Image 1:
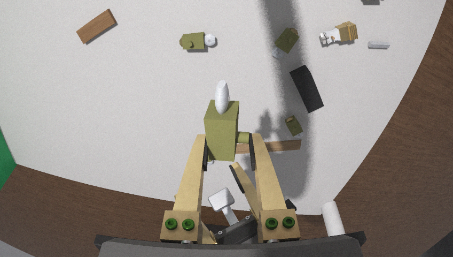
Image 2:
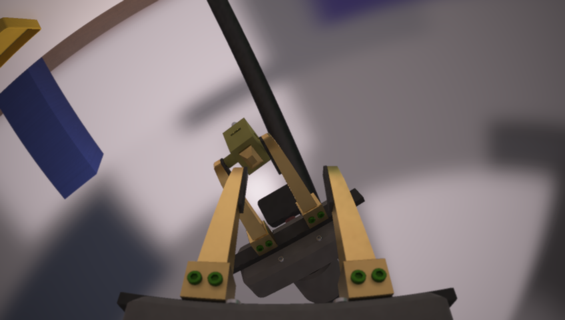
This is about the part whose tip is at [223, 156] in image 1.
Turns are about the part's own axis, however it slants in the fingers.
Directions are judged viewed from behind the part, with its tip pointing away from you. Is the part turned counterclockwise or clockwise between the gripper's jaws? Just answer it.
Clockwise
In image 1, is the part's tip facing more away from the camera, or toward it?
Away
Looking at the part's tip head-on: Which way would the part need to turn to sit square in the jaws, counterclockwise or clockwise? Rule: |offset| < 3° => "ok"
Clockwise
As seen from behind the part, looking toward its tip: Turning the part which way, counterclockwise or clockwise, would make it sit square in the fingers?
Counterclockwise
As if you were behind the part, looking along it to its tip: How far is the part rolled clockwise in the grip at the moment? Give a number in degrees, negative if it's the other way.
+8
